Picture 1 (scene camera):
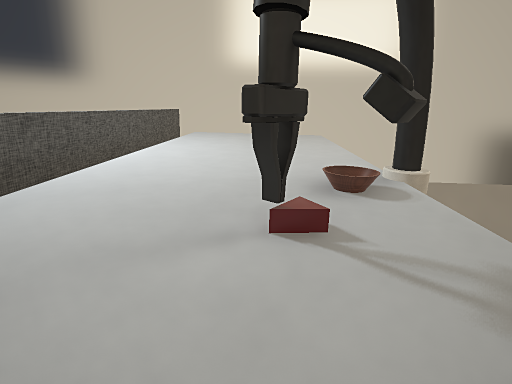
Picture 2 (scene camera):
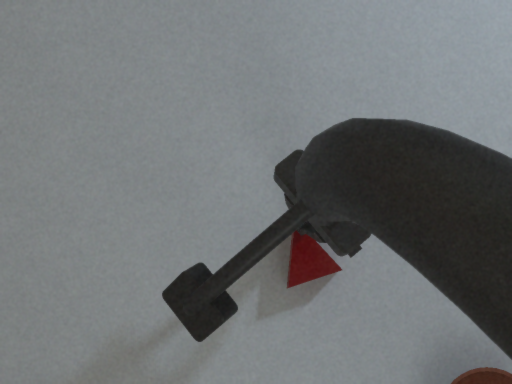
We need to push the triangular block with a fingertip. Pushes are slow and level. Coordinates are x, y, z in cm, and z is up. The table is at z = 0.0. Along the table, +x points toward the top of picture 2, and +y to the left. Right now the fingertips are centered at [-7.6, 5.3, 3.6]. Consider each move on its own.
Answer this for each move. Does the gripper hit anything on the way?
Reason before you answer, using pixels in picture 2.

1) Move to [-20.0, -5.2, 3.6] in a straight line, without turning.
Path of the gripper's tip: [306, 223] to [421, 355]
Height above the table: 3.6 cm to 3.6 cm
Nothing is in the way.
Answer: No

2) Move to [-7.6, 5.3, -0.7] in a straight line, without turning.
Path of the gripper's tip: [306, 223] to [301, 229]
Height above the table: 3.6 cm to -0.7 cm
After 0.7 cm, a finger hits the triangular block at [296, 231].
Answer: Yes

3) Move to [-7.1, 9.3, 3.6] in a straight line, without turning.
Path of the gripper's tip: [306, 223] to [266, 218]
Height above the table: 3.6 cm to 3.6 cm
Nothing is in the way.
Answer: No
